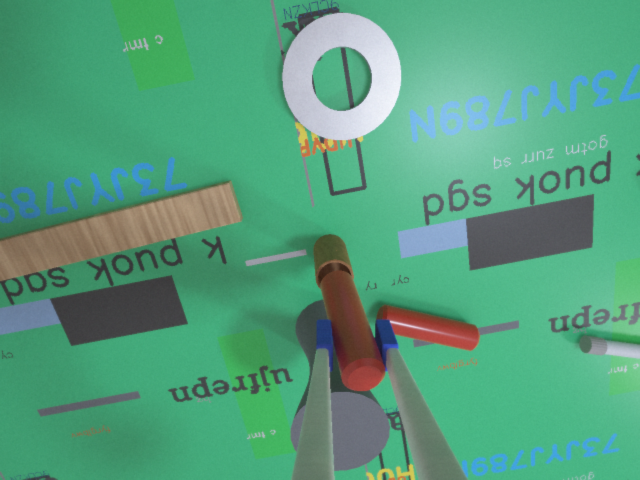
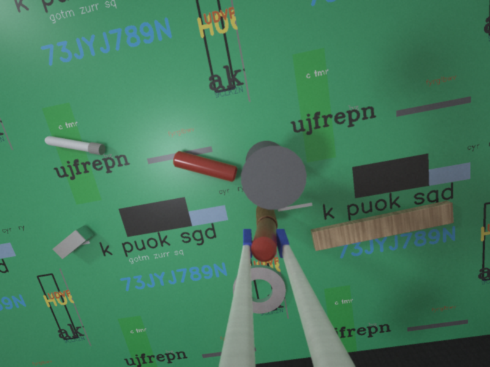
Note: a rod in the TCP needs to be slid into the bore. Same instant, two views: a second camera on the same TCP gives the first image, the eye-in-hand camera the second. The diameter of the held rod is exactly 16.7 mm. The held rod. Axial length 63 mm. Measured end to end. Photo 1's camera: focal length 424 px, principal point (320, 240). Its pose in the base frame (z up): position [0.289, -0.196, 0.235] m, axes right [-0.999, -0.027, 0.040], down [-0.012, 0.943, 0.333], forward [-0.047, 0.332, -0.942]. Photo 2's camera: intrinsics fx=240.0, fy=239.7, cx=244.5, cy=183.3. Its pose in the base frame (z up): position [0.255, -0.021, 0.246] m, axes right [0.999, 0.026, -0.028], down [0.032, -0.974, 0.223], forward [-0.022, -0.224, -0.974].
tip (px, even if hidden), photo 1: (336, 282)
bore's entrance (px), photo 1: (334, 277)
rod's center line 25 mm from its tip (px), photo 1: (345, 314)
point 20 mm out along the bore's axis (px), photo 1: (337, 295)
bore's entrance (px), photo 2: (267, 225)
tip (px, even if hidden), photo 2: (266, 226)
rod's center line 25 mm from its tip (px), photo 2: (265, 234)
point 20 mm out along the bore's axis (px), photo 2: (268, 235)
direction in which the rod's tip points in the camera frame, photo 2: [0.12, -0.06, 0.99]
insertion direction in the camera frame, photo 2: [0.03, -0.22, 0.97]
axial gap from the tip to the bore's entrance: 4.1 mm
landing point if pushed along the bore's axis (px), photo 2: (266, 224)
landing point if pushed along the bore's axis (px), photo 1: (335, 279)
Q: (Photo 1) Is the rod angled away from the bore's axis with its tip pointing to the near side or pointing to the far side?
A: near side
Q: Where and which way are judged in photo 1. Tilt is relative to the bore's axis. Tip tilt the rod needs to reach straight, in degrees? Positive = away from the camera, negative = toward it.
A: +10°
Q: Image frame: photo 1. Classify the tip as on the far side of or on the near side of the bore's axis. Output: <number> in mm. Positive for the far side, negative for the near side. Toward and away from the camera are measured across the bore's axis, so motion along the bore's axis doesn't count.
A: 0.8
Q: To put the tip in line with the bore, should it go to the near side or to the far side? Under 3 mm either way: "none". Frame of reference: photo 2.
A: none
